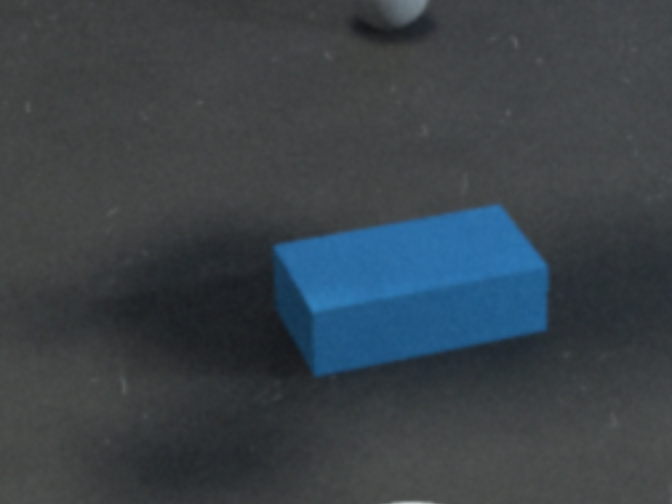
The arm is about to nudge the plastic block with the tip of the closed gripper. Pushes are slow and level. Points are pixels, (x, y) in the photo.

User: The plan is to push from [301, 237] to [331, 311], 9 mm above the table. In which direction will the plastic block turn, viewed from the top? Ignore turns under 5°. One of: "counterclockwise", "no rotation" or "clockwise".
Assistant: counterclockwise
